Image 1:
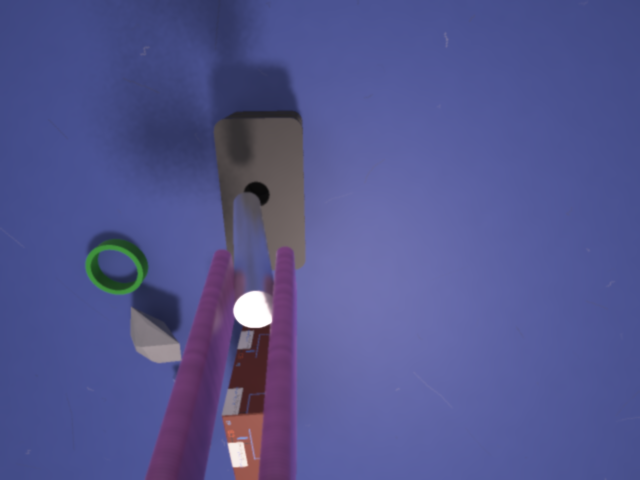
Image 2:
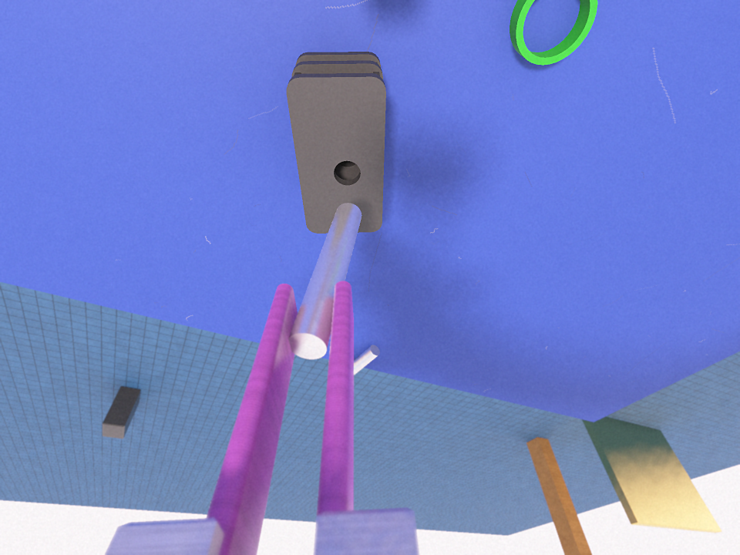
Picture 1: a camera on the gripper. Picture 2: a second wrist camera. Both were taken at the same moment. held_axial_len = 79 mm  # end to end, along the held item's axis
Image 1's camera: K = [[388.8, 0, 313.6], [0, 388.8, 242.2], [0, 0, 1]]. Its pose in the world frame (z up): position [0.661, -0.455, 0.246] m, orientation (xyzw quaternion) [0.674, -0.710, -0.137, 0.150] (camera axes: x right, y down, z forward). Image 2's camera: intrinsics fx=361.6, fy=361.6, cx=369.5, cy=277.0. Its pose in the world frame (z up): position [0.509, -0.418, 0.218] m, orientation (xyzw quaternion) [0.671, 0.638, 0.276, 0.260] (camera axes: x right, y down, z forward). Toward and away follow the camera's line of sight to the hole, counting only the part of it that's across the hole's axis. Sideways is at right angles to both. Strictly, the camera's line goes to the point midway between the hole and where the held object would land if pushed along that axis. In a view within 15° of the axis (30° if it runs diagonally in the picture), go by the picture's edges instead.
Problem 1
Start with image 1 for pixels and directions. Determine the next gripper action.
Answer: Tilt the held item's rear end 10 degrees to the left, pivoting on its tip. Move the held item 0.2 cm to the right and 0.3 cm further from the camera. Then slide it straight in.
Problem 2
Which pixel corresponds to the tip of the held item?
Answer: (246, 204)
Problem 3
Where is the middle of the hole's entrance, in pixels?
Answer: (256, 194)
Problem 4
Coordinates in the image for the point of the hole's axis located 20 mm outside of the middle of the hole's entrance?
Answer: (252, 205)
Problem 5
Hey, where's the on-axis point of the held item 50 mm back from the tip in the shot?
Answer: (251, 258)
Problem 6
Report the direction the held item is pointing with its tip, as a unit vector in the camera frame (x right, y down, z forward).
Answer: [-0.19, -0.46, 0.87]
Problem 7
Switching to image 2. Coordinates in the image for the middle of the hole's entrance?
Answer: (347, 173)
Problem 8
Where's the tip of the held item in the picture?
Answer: (348, 214)
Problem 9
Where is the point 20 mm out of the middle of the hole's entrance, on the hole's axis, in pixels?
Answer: (346, 193)
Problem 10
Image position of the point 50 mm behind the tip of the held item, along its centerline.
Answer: (326, 283)
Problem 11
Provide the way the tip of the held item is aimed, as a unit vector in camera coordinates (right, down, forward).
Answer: [0.12, -0.64, 0.76]
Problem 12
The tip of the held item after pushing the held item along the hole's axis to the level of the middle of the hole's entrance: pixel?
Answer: (349, 180)
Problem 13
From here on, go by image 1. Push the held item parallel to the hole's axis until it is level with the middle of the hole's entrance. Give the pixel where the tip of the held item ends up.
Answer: (254, 186)
